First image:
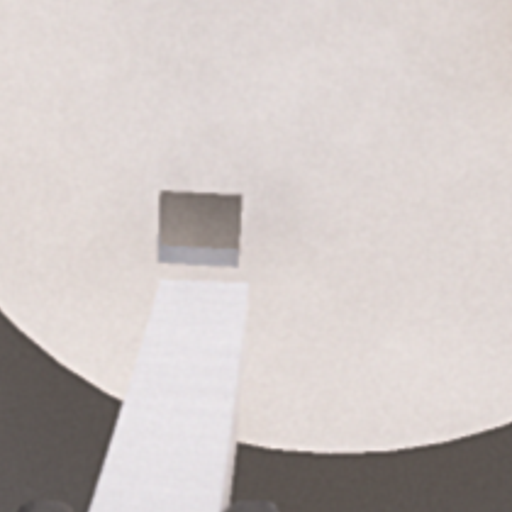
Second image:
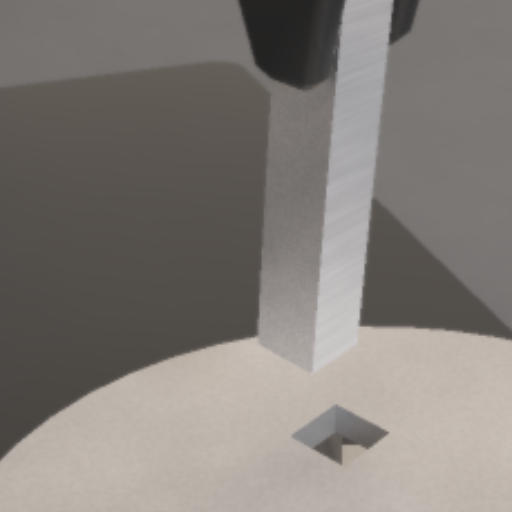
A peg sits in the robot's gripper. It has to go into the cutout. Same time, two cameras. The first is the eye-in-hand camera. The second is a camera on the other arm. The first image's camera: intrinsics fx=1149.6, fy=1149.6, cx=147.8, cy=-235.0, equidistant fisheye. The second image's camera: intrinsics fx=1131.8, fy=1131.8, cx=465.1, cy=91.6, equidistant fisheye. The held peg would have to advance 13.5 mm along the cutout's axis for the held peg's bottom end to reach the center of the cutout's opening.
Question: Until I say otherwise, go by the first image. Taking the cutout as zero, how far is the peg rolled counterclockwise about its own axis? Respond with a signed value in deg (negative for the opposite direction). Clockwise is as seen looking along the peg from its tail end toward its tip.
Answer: 2

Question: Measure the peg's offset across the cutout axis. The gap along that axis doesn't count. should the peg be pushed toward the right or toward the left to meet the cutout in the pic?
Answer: toward the left

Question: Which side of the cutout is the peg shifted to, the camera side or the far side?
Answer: The far side, 4.4 mm.

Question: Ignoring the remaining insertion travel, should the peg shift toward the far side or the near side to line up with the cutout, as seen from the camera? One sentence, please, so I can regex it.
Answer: It should shift toward the near side.

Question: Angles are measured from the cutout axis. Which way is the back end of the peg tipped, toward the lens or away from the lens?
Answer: Toward the lens

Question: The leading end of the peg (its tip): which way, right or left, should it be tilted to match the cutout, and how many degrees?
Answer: Left, 2°

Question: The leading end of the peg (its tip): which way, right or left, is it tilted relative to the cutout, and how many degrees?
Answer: Right, 2°
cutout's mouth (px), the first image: x=199, y=229
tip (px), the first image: x=203, y=319
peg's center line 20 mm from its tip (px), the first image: x=185, y=413
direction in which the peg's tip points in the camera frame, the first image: [0.13, 0.02, 0.99]
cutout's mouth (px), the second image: x=340, y=434
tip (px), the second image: x=307, y=344
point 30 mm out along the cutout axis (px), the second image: x=344, y=241
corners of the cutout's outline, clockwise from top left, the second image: x=289, y=436, x=335, y=404, x=390, y=432, x=344, y=467
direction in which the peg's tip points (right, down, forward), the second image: [-0.13, 0.92, 0.37]
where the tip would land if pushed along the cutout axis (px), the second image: x=307, y=425
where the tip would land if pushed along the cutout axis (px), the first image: x=210, y=264
